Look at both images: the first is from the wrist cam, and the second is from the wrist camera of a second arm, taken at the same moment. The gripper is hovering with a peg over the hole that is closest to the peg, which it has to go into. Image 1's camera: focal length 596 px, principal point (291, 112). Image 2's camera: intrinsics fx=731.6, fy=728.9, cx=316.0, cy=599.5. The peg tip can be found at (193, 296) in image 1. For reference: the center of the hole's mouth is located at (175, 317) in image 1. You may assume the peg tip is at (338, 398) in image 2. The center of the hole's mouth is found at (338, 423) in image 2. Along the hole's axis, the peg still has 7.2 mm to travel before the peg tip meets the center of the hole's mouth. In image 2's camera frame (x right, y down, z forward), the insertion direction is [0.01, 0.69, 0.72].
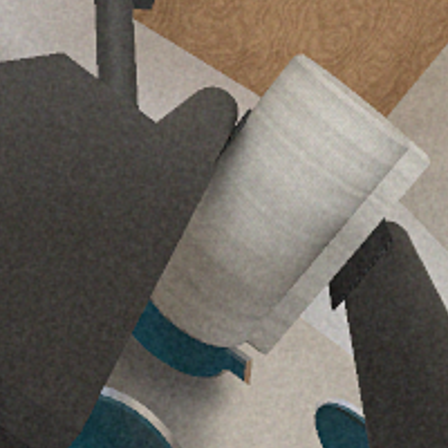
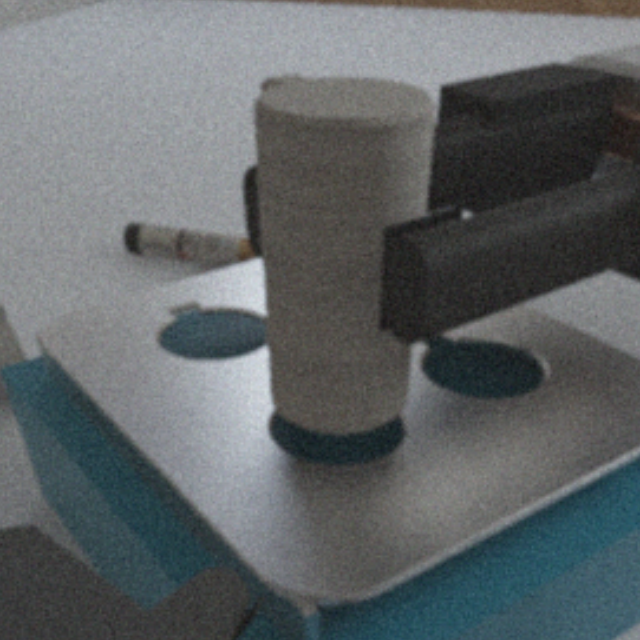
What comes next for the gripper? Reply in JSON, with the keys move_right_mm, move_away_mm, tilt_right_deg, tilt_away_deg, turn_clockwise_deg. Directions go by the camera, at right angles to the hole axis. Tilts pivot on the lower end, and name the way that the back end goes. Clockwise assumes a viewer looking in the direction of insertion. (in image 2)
{"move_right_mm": -0.1, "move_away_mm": -0.1, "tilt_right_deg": 0, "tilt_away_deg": 0, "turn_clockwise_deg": 0}
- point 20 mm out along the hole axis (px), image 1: (224, 257)
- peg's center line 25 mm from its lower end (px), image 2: (340, 297)
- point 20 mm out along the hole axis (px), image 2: (339, 349)
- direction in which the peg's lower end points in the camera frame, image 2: [0.01, 0.69, 0.72]
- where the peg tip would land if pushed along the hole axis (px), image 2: (338, 423)
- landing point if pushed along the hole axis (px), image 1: (175, 317)
